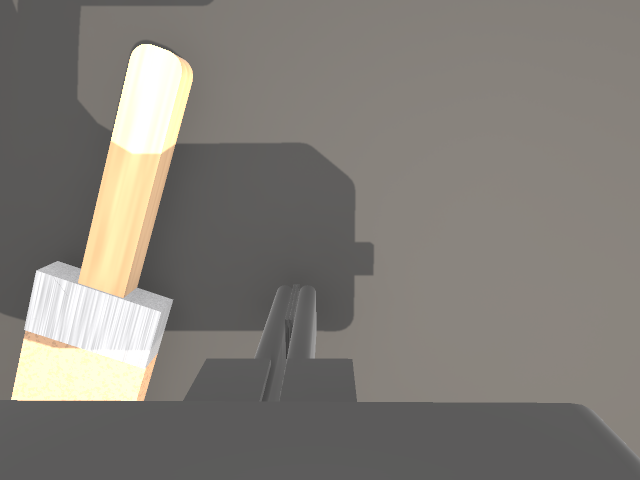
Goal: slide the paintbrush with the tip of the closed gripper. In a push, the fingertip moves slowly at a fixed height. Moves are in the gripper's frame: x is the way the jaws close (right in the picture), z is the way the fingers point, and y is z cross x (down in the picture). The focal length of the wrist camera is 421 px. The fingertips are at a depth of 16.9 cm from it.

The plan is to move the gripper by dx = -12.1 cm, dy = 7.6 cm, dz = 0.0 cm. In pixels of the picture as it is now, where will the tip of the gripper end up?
(31, 469)

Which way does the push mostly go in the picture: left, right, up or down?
left

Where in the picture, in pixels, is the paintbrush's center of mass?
(105, 297)

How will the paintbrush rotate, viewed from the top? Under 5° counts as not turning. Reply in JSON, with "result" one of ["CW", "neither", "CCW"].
{"result": "CW"}

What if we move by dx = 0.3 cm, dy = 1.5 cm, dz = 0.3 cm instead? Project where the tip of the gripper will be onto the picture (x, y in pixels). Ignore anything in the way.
(306, 341)

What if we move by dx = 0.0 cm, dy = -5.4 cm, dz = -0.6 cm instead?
(292, 177)

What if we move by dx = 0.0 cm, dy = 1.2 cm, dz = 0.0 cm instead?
(297, 338)

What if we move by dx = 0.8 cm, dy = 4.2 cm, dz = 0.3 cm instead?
(319, 399)
